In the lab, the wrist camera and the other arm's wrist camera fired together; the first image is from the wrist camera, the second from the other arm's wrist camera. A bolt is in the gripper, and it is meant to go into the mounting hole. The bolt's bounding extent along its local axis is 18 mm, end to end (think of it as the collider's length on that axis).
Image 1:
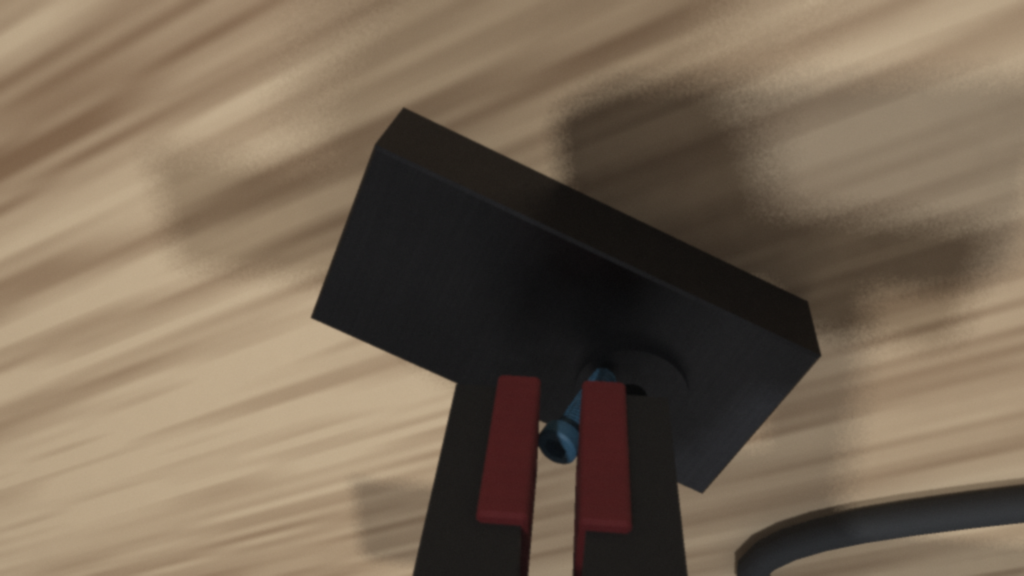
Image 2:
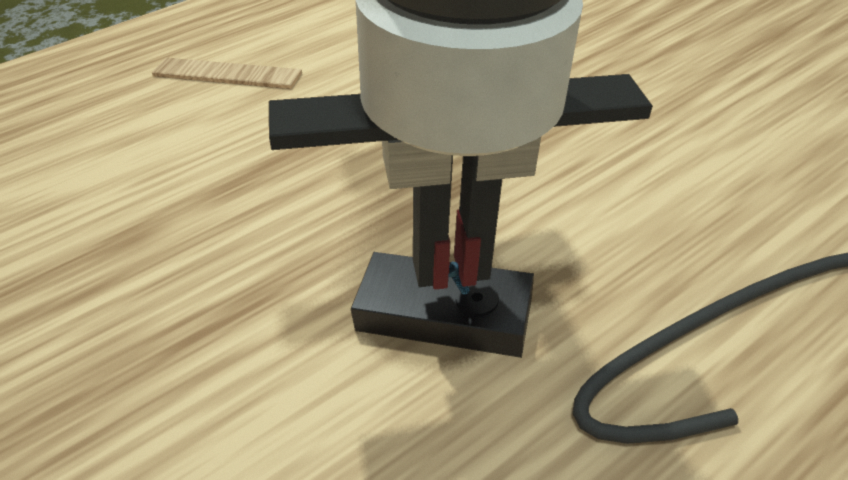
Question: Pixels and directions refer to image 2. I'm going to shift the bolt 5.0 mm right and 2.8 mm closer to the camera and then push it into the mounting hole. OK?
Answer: No. Swing the bolt's tail end 19° right and 6° farther from the camera, pivoting on its tip. Then make that move, and slide it straight in.
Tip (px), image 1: (605, 377)
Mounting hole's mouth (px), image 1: (630, 396)
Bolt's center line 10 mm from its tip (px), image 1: (578, 416)
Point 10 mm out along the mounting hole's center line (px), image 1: (628, 438)
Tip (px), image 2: (465, 290)
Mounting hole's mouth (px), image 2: (477, 296)
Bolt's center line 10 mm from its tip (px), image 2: (457, 277)
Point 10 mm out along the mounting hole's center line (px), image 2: (477, 281)
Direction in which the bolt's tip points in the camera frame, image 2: [0.38, 0.59, 0.71]
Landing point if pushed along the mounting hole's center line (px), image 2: (465, 291)
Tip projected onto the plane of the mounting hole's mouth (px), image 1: (605, 374)
